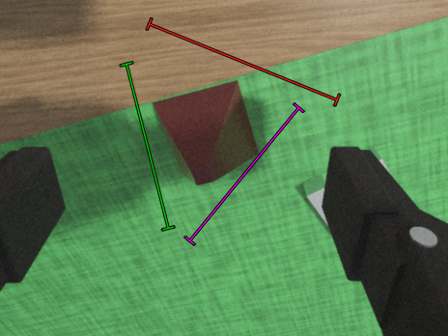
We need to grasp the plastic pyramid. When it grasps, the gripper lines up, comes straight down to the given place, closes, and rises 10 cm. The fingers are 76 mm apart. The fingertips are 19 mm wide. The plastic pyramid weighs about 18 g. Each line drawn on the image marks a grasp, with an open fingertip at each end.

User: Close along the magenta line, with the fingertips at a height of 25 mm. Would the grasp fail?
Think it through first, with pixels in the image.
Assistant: Open fingertips: [189, 240] and [298, 107]
Way in: clear.
The fingers overlap it by 6 mm from their tips.
They meet a corner or a slope.
That's too steep for friction to hold.
Answer: Yes.
